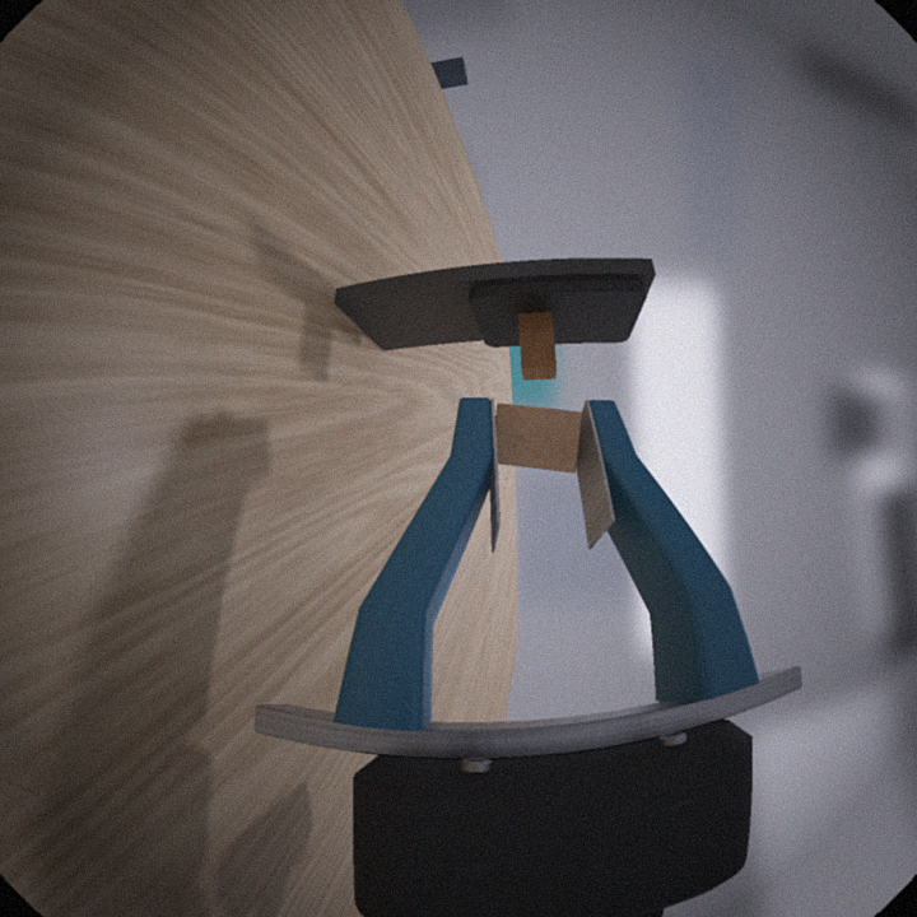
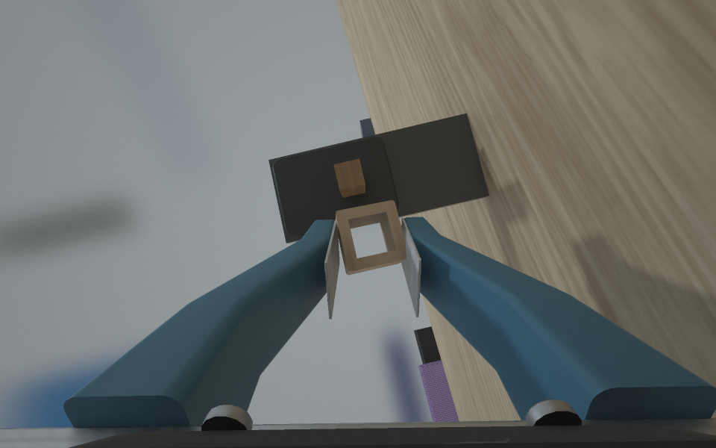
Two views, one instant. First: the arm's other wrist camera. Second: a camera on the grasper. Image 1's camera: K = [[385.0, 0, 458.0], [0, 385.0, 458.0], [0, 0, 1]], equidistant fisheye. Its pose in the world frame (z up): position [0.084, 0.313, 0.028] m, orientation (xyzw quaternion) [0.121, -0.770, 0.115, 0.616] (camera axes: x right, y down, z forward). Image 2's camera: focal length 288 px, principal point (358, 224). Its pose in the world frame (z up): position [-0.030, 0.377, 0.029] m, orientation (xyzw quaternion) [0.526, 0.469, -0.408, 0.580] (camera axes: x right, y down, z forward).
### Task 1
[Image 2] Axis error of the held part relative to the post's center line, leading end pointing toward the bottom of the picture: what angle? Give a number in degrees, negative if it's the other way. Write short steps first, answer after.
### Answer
Leading end at (367, 242)
10 mm back along its center line: (370, 237)
If it were straight, that would be at (367, 242)
The difference has a component of 4.9 px toward the top of the picture
At about 2.86 px/mm, that's 4.9 / 2.86 = 1.7 mm
Its rear end leans asin(1.7 / 10) = 10° that way, so its leading end points toward the bottom of the picture
Final answer: 10
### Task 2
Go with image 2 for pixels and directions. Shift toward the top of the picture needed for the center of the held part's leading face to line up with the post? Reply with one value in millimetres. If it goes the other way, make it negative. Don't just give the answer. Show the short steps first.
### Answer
Leading end at (367, 242), post at (349, 174)
Gap along the axis ≈ 23.3 mm
Pushed straight on, it lands at (366, 243)
Its miss has a component of 69.2 px toward the bottom of the picture
Scale that way ≈ 2.11 px/mm
Offset = 69.2 / 2.11 = 32.8 mm
Final answer: 32.8
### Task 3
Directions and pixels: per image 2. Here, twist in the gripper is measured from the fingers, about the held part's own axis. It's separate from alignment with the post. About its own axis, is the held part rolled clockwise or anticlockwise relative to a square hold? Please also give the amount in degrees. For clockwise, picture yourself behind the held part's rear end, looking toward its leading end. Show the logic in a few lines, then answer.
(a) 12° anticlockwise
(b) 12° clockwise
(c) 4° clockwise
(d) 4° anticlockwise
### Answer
Across its leading end, its midline runs from (340, 248) to (393, 237)
Square in the fingers, that would run from (339, 242) to (393, 242)
So it's rolled about 12° anticlockwise
Final answer: a
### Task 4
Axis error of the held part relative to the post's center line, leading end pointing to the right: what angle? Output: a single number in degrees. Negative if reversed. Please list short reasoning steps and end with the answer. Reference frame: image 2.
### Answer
Leading end at (367, 242)
10 mm back along its center line: (370, 237)
If it were straight, that would be at (367, 242)
The difference has a component of 3.0 px to the right
At about 2.85 px/mm, that's 3.0 / 2.85 = 1.1 mm
Its rear end leans asin(1.1 / 10) = 6° that way, so its leading end points to the left
Final answer: -6
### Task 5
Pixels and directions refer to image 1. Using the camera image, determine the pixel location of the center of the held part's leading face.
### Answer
(539, 411)
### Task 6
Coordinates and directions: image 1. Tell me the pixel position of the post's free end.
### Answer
(539, 373)
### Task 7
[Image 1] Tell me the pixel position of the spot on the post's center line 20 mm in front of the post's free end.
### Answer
(541, 427)
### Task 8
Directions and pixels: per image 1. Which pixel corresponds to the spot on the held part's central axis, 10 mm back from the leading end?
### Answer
(535, 448)
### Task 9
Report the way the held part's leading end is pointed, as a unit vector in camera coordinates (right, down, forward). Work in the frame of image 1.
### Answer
[0.11, -0.99, -0.03]
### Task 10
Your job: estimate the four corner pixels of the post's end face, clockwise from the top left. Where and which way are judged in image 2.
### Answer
(333, 164), (359, 158), (365, 183), (339, 190)
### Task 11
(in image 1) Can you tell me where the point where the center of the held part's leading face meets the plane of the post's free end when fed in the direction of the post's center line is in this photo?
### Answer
(535, 333)
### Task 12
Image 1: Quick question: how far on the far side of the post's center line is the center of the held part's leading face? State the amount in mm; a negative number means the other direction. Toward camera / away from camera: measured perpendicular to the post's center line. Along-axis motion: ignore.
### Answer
-33.8
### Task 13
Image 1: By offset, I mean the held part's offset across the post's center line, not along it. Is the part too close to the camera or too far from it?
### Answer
Too close
